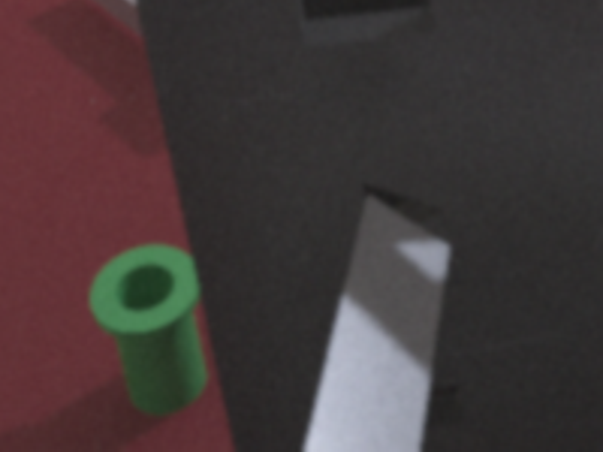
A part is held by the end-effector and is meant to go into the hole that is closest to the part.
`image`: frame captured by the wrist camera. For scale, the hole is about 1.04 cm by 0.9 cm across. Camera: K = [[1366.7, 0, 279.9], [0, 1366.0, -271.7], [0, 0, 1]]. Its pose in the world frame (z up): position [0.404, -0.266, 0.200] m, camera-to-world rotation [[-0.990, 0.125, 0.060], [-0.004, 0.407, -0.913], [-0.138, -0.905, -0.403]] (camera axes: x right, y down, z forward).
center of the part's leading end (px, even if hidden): [394, 234]
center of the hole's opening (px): [393, 214]
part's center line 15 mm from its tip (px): [373, 337]
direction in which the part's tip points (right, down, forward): [0.21, -0.32, 0.92]
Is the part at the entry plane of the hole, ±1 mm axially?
no
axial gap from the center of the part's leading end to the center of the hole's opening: 12.9 mm
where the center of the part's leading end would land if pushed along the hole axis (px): [386, 151]
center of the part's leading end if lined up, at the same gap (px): [401, 301]
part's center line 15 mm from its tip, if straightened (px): [405, 350]
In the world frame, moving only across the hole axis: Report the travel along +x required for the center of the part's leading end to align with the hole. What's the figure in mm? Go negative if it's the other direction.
+0.2
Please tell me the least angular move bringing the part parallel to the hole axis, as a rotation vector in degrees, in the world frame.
[-7, 0, 11]
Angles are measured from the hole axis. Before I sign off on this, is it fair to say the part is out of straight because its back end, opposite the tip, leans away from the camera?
No
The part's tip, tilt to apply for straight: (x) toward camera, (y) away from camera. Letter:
x
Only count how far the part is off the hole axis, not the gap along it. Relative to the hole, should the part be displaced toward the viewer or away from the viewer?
Away from the viewer
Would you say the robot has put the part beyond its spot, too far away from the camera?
No
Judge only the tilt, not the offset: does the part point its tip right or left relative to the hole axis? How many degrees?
11 degrees right
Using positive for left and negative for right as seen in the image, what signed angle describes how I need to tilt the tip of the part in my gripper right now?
11°
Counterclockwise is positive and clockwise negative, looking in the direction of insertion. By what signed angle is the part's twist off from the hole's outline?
-8°
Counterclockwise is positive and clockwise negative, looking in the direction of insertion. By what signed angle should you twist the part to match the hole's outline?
+8°
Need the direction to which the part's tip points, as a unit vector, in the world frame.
[-0.20, -0.97, -0.11]
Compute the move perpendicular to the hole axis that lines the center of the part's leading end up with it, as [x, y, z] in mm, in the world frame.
[0.2, 0.0, -9.6]
